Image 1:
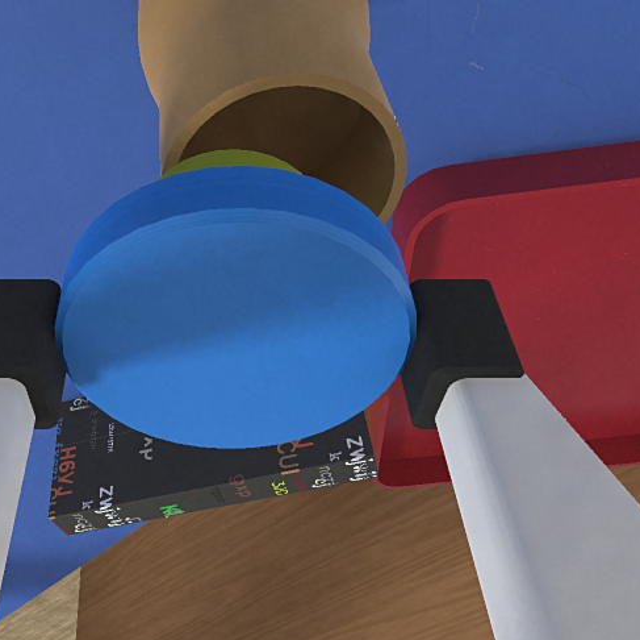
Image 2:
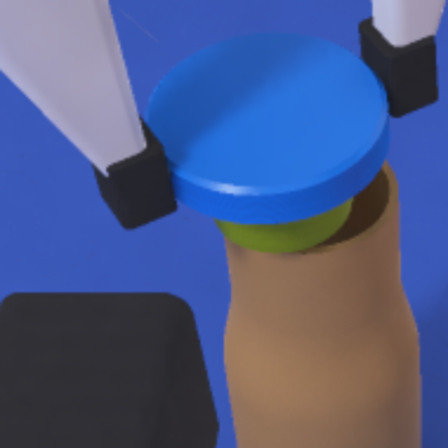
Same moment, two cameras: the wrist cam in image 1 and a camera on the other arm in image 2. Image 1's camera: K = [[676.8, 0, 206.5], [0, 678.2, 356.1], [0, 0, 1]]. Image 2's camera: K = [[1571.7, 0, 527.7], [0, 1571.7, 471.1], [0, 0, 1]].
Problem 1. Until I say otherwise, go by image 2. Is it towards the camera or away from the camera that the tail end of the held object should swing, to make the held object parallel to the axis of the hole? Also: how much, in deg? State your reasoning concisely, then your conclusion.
Leading end at x=282, y=202
20 mm back along its center line: x=268, y=122
If it were straight, that would be at x=273, y=121
The difference has a component of 1.5 px towards the camera
At about 3.55 px/mm, that's 1.5 / 3.55 = 0.4 mm
Its tail end leans asin(0.4 / 20) = 1° that way, so its leading end points away from the camera
Final answer: 1 degree away

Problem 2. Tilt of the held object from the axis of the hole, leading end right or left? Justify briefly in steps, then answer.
Leading end at x=282, y=202
20 mm back along its center line: x=268, y=122
If it were straight, that would be at x=273, y=121
The difference has a component of 5.3 px left
At about 5.52 px/mm, that's 5.3 / 5.52 = 1.0 mm
Its tail end leans asin(1.0 / 20) = 3° that way, so its leading end points right
Final answer: right

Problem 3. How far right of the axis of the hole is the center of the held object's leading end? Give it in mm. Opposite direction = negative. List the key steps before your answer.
Leading end at x=282, y=202, hole at x=309, y=191
Gap along the axis ≈ 3.7 mm
Pushed straight in, it lands at x=283, y=216
Its miss has a component of 27.9 px left
Scale that way ≈ 5.13 px/mm
Offset = 27.9 / 5.13 = 5.4 mm
Final answer: -5.4

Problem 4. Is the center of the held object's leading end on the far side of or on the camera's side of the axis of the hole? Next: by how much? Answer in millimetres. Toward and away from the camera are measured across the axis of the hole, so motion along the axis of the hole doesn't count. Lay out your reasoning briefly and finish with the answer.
Image 2: leading end at x=282, y=202, hole at x=309, y=191
Image 1: leading end at x=230, y=230, hole at x=283, y=190
Let g be the gap along the axis, d the offset away from image 2's camera, and s the offset to the right in image 2
s ≈ -5.4 mm
In image 2 it looks -1.9 mm out along the axis: 0.75 g + 0.67 d + 0.01 s = -1.9
In image 1 it looks 3.8 mm out along the axis: 0.61 g - 0.62 d + 0.49 s = 3.8
Solving: g = 3.6 mm, d = -6.8 mm
Final answer: 6.8 mm to the camera's side
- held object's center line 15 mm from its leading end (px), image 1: x=233, y=304
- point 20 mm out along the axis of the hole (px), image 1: x=302, y=288
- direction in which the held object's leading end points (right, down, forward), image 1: [0.00, -0.77, 0.64]
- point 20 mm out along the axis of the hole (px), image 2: x=302, y=110
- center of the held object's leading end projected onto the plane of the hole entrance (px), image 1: x=228, y=214
